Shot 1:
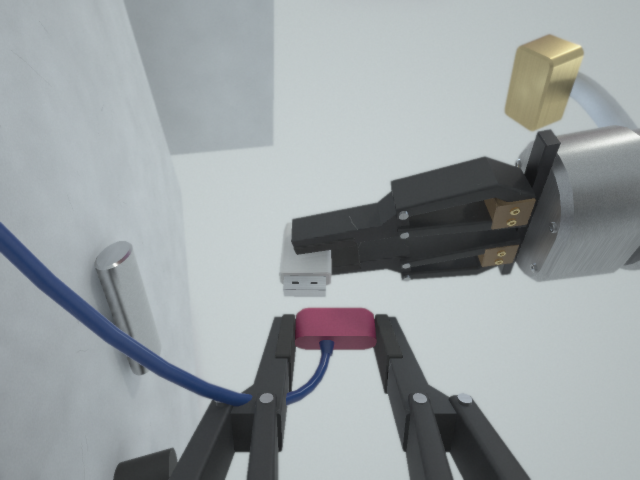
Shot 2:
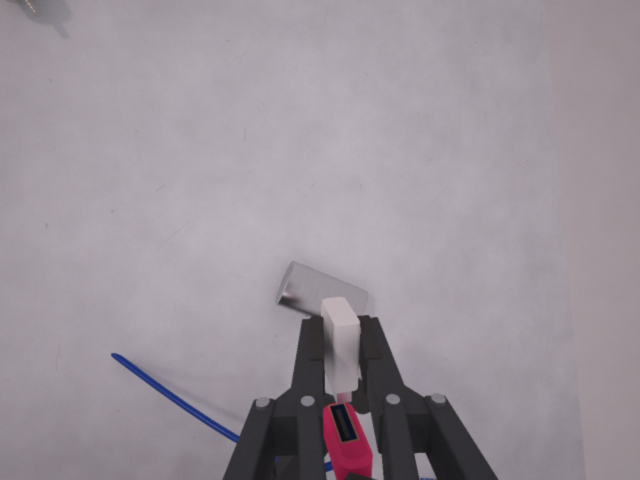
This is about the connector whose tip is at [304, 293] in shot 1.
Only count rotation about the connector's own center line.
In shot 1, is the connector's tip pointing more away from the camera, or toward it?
toward
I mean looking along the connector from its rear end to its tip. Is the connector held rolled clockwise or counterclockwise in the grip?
counterclockwise
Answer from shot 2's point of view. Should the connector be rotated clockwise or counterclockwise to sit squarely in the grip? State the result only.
clockwise
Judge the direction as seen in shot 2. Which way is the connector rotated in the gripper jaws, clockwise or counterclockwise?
counterclockwise
